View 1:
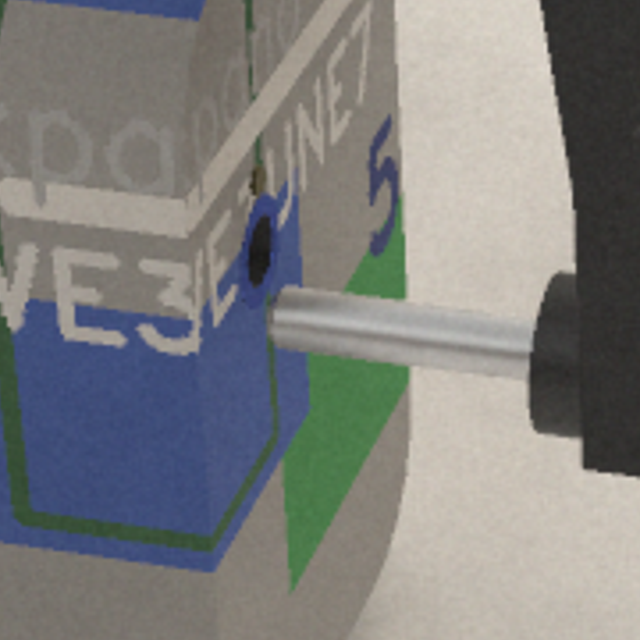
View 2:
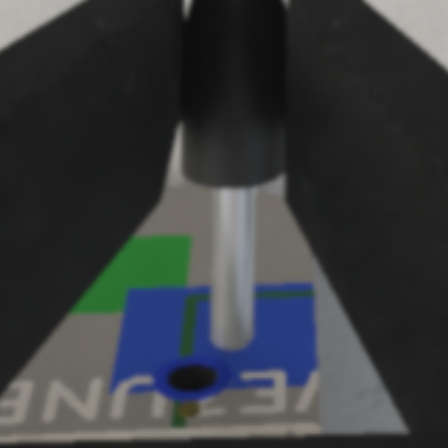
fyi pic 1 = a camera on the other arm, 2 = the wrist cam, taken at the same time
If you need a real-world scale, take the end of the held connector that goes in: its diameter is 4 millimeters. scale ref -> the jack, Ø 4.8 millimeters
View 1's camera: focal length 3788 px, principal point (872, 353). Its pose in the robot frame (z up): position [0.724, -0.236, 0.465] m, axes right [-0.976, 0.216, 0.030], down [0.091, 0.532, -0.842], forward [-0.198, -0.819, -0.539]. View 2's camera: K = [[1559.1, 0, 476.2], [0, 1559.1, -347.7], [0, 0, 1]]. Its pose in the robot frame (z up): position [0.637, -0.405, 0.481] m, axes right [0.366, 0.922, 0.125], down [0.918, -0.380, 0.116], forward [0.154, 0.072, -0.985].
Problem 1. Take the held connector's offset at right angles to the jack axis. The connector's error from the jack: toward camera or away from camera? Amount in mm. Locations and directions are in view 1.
Toward camera, 2 mm.
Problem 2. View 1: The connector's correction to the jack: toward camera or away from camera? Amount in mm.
Away from camera, 2 mm.
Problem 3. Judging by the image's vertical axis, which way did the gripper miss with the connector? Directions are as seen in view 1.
Down
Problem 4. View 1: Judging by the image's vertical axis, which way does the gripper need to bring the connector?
Up
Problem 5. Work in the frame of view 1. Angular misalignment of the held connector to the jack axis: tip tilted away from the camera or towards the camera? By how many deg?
0°
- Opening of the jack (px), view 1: (259, 251)
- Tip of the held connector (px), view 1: (274, 315)
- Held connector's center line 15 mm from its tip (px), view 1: (503, 346)
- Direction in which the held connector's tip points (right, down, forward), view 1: [-0.98, -0.13, 0.15]
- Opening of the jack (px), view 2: (192, 378)
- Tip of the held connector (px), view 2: (231, 342)
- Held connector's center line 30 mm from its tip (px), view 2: (236, 43)
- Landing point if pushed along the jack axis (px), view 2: (231, 362)
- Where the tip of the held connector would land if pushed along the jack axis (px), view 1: (243, 311)
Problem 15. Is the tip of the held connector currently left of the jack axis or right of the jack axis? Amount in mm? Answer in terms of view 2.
Right, 4 mm
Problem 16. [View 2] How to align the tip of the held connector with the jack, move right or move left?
Left
